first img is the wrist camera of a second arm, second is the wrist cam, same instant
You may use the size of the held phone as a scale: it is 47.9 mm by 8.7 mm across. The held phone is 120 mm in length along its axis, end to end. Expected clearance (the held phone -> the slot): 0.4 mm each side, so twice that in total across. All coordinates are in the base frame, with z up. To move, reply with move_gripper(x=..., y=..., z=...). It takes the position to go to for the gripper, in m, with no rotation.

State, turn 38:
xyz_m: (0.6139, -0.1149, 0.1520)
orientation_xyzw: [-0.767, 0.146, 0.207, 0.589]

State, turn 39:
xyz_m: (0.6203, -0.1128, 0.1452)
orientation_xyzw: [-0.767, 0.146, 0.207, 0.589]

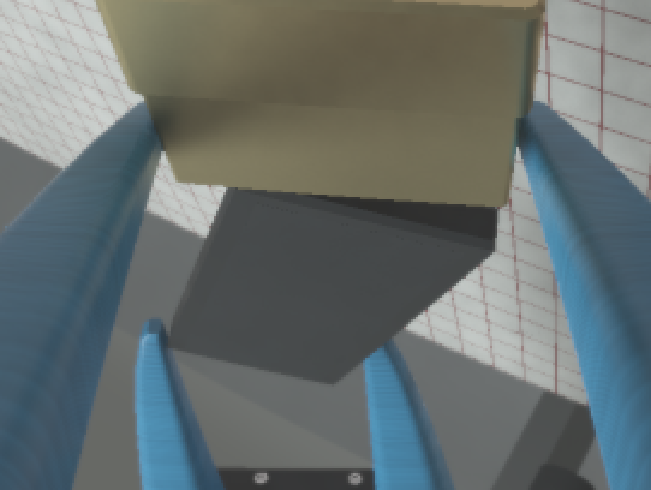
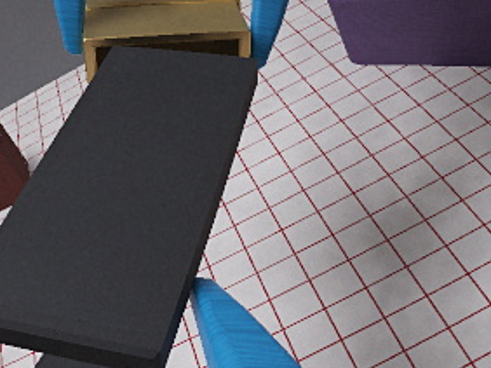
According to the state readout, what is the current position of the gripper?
(0.6203, -0.1128, 0.1452)

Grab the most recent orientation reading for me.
[-0.767, 0.146, 0.207, 0.589]

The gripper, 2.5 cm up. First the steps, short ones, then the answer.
Now at (0.6203, -0.1128, 0.1452)
Move by (0.0000, 0.0000, 0.0250)
x: 0.6203 + 0.0000 = 0.6203
y: -0.1128 + 0.0000 = -0.1128
z: 0.1452 + 0.0250 = 0.1702
Answer: move_gripper(x=0.6203, y=-0.1128, z=0.1702)

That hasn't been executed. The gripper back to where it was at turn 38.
move_gripper(x=0.6139, y=-0.1149, z=0.1520)
